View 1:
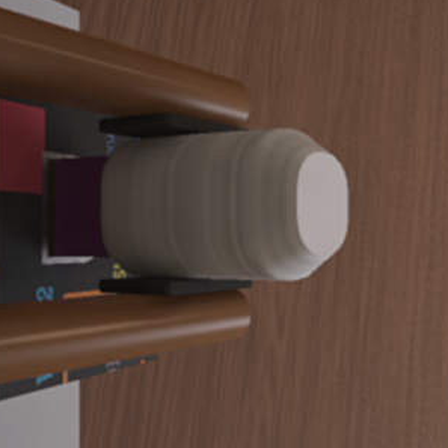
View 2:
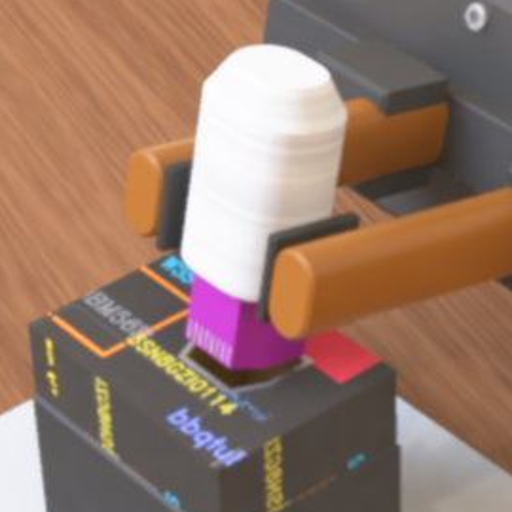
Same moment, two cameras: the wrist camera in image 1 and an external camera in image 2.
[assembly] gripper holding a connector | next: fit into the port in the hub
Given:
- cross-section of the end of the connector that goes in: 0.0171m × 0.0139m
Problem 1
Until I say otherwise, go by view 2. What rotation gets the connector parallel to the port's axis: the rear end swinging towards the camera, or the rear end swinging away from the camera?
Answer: Towards
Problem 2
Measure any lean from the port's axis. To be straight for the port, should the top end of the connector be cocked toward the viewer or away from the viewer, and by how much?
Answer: Toward the viewer, 8°
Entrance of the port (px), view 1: [79, 209]
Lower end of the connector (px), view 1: [91, 209]
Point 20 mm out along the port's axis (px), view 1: [178, 208]
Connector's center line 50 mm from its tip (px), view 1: [318, 204]
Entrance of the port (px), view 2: [240, 355]
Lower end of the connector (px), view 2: [239, 343]
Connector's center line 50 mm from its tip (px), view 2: [279, 72]
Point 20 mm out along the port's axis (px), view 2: [235, 259]
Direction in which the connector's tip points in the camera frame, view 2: [-0.13, 0.86, 0.50]
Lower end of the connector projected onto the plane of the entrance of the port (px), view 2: [239, 355]
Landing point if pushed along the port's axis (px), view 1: [79, 209]
